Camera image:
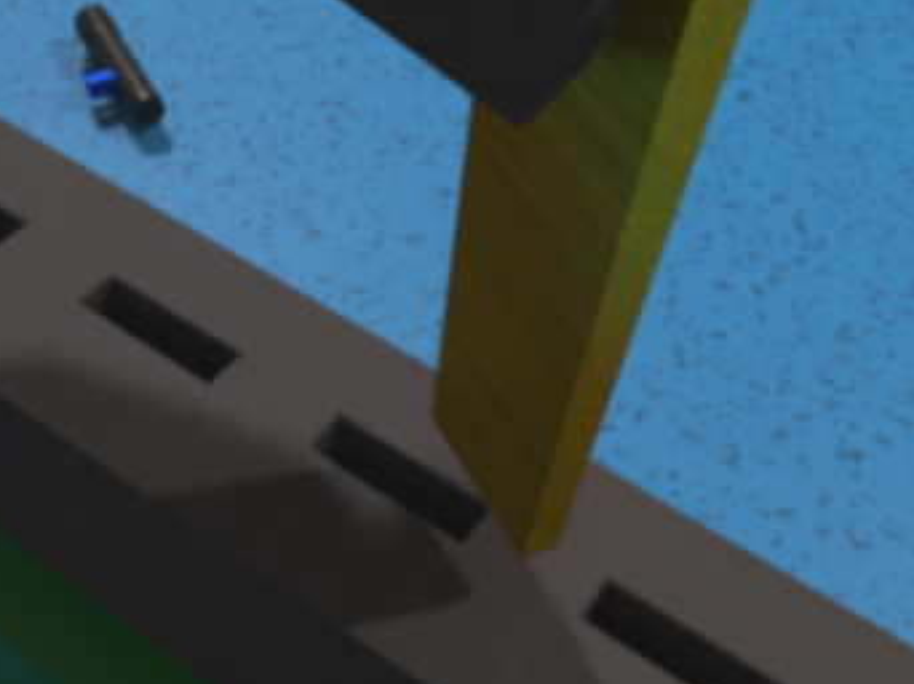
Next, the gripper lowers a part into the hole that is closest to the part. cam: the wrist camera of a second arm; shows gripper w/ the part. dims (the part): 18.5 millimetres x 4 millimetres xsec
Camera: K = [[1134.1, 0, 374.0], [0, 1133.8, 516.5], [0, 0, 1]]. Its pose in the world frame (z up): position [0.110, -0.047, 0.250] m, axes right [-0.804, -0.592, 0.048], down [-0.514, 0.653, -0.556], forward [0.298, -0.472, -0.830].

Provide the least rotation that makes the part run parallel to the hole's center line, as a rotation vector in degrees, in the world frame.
[3, 1, 0]
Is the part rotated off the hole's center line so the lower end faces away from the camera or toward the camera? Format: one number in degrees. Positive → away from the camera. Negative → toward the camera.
4
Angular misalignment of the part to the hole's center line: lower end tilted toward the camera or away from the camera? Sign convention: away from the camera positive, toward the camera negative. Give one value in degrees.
4
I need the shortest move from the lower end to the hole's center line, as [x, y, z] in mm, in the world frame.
[10.1, 1.0, 0.0]
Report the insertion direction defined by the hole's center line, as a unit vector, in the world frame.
[0.00, 0.00, -1.00]
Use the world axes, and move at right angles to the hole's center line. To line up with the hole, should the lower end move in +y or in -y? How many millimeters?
1 mm +y
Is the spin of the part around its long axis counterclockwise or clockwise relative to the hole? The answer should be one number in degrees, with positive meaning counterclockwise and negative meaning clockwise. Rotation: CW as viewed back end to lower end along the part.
-27
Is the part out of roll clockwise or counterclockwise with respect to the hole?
Clockwise
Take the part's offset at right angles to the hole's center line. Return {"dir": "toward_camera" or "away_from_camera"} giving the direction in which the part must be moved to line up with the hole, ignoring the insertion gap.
{"dir": "away_from_camera"}
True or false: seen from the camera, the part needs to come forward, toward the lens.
False
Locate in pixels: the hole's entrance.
[398, 476]
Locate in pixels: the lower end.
[492, 479]
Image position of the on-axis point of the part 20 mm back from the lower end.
[521, 351]
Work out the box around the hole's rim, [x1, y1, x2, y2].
[308, 415, 490, 541]
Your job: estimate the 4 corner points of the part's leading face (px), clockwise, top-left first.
[430, 417], [465, 403], [558, 546], [521, 562]
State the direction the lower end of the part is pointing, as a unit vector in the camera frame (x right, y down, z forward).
[-0.03, 0.51, 0.86]
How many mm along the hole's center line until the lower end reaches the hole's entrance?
7 mm
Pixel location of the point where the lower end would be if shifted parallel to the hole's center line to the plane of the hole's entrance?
[483, 519]
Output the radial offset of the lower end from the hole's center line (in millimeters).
10
